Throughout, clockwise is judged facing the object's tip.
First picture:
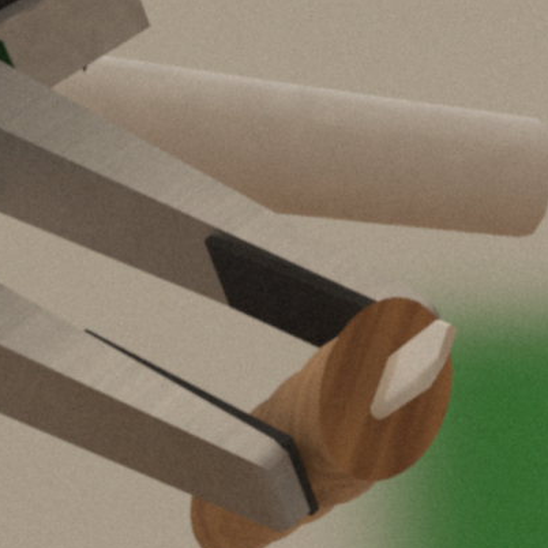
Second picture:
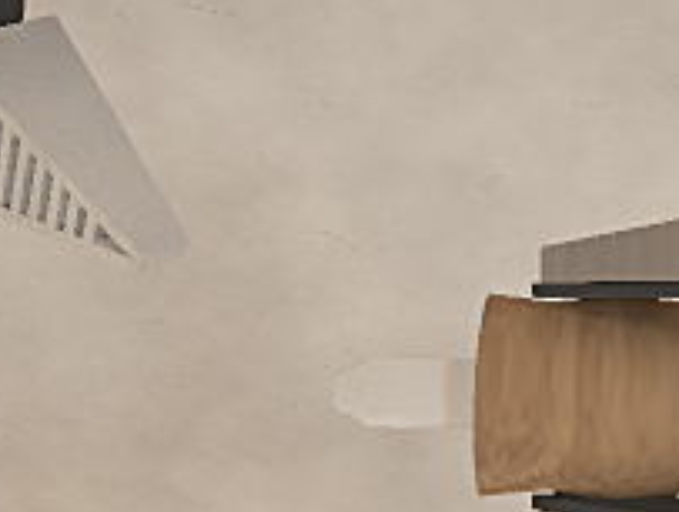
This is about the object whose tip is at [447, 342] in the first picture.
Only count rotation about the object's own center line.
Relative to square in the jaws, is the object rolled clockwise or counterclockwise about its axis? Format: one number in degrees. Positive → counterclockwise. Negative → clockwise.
25.1
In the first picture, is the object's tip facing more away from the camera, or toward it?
Toward
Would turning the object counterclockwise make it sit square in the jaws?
No
